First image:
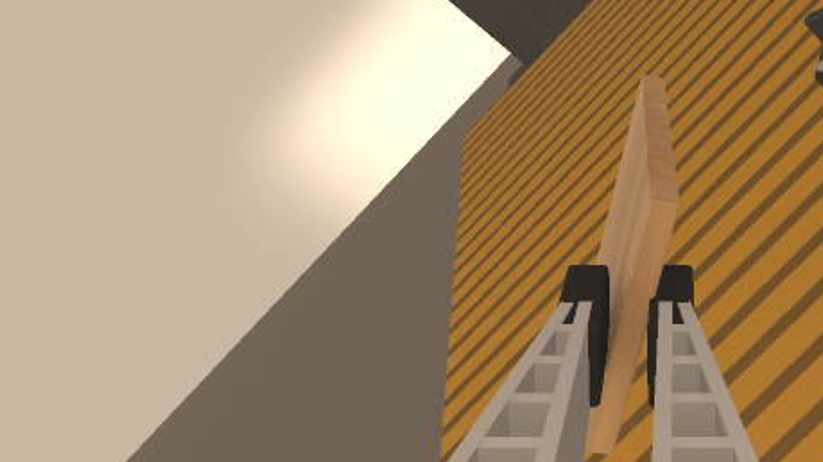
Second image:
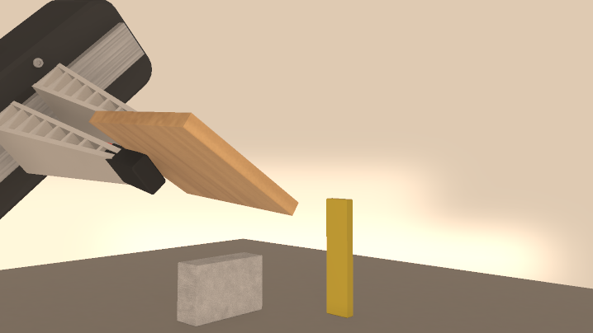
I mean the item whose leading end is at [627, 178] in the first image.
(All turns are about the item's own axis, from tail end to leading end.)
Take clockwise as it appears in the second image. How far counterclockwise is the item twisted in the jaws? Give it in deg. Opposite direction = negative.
+13
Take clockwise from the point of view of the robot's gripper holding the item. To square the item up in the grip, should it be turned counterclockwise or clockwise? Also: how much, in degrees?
13 deg counterclockwise
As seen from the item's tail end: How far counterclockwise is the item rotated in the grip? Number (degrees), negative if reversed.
-13
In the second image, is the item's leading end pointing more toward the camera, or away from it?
toward
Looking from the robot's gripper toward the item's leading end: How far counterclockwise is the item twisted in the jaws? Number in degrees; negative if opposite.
-13
